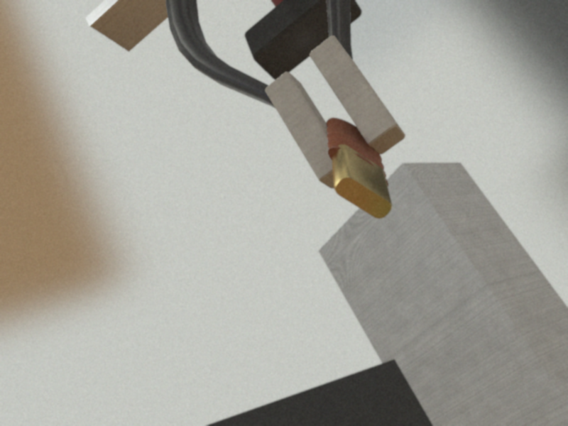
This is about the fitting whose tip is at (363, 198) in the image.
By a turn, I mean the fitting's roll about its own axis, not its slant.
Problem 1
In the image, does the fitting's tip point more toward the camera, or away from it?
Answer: Toward
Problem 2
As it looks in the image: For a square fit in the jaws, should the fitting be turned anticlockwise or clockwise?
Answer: Clockwise
